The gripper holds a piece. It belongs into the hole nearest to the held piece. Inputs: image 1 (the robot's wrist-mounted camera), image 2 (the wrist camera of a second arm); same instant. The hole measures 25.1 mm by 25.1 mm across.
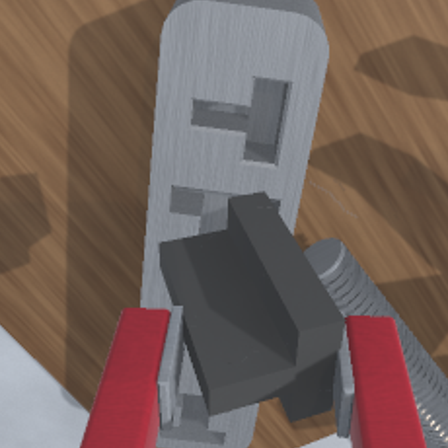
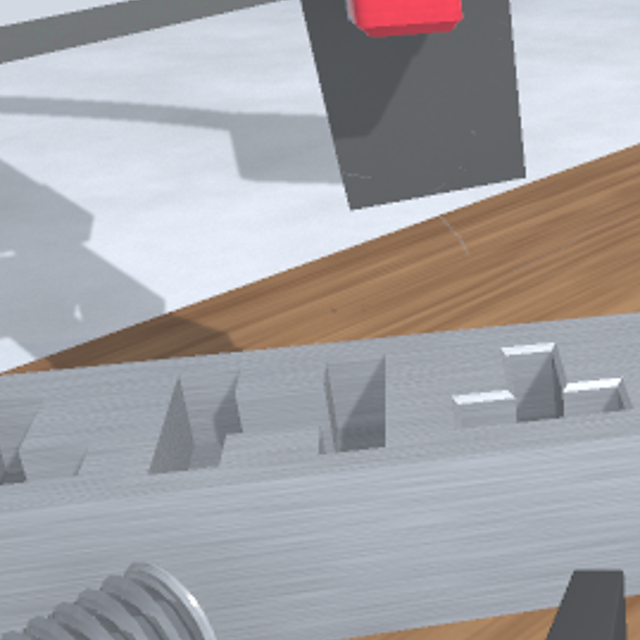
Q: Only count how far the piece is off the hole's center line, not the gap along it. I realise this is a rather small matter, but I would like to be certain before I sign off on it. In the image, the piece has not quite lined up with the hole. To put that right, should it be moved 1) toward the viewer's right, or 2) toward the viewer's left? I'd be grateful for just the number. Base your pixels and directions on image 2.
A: 1

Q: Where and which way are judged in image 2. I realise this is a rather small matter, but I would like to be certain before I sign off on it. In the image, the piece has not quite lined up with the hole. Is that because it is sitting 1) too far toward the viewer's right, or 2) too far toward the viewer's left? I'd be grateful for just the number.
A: 2

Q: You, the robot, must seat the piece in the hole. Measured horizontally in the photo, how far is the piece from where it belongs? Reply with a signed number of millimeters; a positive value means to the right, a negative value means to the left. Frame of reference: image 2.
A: -13.6 mm

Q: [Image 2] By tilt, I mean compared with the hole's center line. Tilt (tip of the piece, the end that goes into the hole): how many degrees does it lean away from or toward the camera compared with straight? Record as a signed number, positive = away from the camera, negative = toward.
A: 22°

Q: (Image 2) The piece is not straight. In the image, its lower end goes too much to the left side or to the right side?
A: right

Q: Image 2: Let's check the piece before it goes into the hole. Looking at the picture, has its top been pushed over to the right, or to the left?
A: Left

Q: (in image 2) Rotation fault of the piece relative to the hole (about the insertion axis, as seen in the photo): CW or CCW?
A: CCW

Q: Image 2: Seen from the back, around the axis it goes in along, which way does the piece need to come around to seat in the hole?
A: Clockwise
